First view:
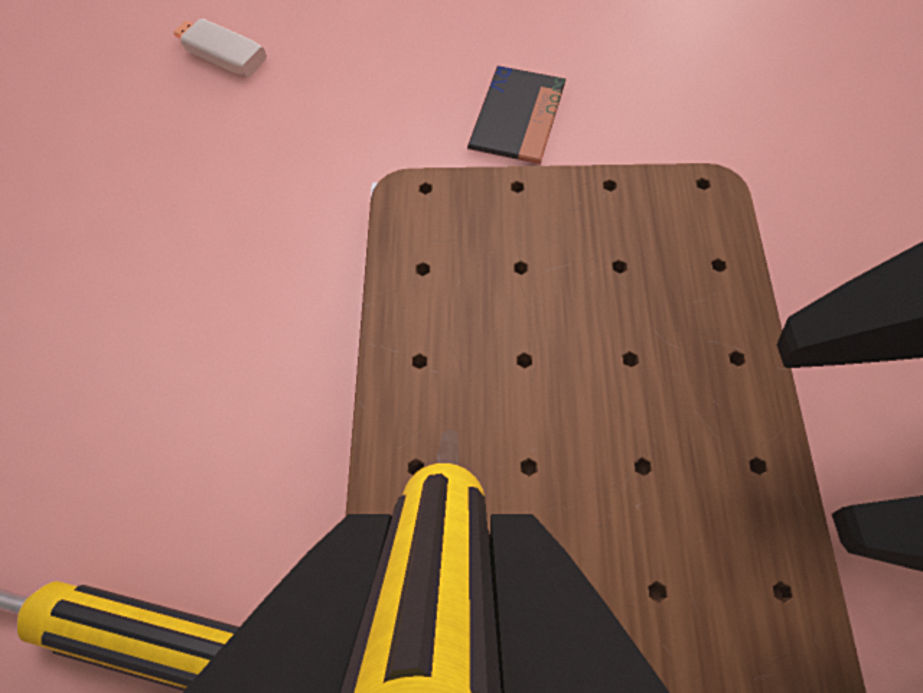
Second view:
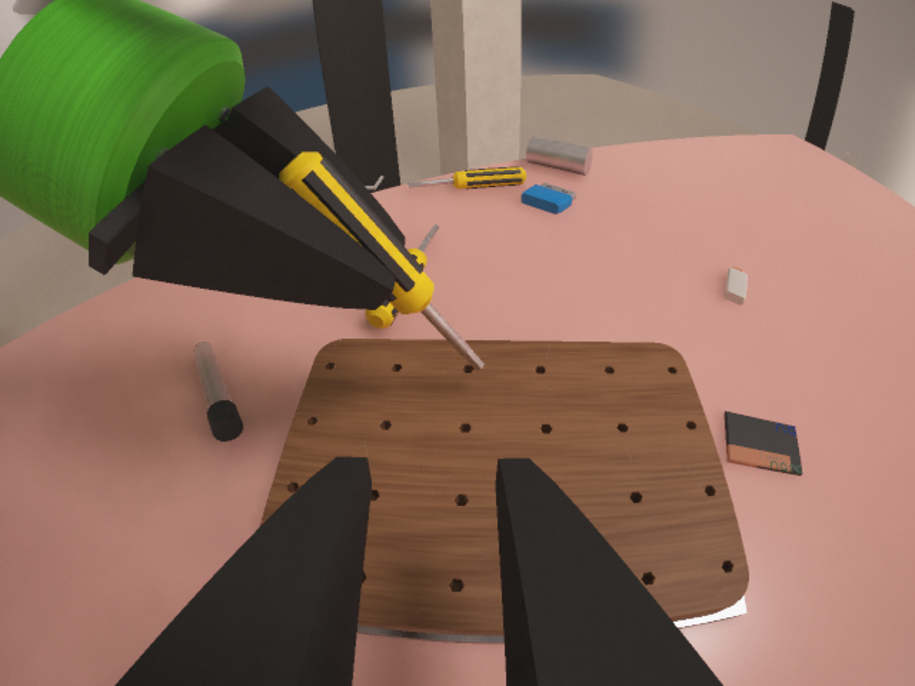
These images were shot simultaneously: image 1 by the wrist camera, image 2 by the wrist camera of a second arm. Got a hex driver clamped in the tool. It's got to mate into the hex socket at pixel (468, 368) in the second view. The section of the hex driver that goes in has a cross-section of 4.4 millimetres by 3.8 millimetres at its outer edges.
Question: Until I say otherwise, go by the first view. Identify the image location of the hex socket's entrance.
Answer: (415, 467)

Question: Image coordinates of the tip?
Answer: (450, 437)

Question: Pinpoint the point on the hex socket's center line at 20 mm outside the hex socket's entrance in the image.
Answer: (406, 449)

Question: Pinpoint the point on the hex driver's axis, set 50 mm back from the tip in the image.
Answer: (440, 532)

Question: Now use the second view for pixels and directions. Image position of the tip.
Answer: (479, 366)

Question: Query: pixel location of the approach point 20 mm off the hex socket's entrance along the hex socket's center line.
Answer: (467, 332)

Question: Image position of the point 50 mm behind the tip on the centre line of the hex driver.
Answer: (394, 273)

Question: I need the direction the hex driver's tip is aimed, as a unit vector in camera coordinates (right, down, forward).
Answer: [0.56, 0.60, 0.58]

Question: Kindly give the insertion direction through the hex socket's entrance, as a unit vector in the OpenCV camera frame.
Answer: [0.04, 0.71, 0.70]

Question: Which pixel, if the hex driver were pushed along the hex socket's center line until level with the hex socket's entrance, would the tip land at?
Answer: (479, 386)

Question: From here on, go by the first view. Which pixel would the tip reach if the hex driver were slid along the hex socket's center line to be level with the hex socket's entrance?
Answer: (452, 449)

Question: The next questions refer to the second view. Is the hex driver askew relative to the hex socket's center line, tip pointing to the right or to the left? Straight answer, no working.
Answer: Right

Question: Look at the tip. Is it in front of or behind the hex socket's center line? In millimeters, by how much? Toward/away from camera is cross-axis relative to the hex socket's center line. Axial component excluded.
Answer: In front, 9.4 mm

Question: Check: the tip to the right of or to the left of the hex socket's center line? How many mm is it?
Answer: Right, 4.5 mm

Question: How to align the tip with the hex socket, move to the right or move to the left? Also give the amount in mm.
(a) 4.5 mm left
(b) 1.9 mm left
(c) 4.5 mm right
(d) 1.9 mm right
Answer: a

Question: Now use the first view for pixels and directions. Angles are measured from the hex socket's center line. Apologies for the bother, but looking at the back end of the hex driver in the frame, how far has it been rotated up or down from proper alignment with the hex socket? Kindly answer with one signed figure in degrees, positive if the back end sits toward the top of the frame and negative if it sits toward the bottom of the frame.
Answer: -32°

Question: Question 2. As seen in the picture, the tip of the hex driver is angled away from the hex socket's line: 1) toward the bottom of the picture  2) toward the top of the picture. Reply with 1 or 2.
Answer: 2
